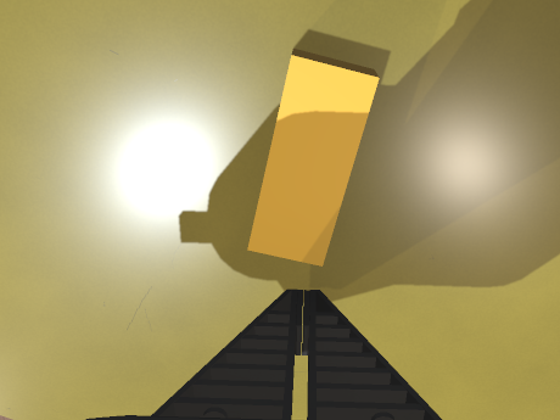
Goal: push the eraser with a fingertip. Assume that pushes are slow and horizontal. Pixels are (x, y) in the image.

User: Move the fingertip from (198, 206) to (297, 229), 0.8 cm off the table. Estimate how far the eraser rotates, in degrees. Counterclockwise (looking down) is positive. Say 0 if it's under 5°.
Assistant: 32
